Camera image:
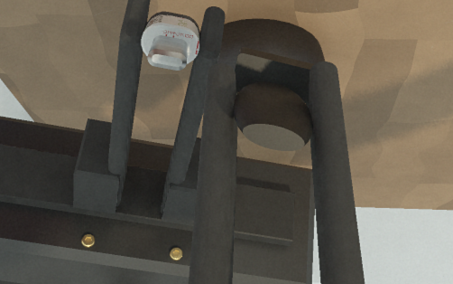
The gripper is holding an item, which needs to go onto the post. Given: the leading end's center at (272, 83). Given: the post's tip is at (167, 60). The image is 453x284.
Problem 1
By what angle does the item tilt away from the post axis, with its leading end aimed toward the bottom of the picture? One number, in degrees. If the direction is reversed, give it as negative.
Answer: 1

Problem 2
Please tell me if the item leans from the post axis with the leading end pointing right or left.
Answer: Right

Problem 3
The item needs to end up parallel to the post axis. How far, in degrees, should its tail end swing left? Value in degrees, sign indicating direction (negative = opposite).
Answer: -6

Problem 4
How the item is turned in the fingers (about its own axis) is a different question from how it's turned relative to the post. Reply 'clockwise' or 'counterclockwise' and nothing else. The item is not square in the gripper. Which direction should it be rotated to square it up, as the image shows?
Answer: counterclockwise

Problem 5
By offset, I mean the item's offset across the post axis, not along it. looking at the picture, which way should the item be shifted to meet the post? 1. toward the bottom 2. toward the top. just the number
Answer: 2

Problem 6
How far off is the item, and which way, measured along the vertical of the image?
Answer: 6 mm toward the bottom
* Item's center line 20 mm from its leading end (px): (272, 101)
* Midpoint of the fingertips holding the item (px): (272, 92)
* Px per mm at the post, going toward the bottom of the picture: 4.1
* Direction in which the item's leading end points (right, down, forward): [-0.01, -0.16, 0.99]

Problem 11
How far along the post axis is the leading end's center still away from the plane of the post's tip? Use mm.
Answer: Can't tell exactly when looking along the axis: about 0 to 6 mm. A look from the side would help.
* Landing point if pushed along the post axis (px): (272, 82)
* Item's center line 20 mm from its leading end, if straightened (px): (281, 103)
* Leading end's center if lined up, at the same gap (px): (166, 61)
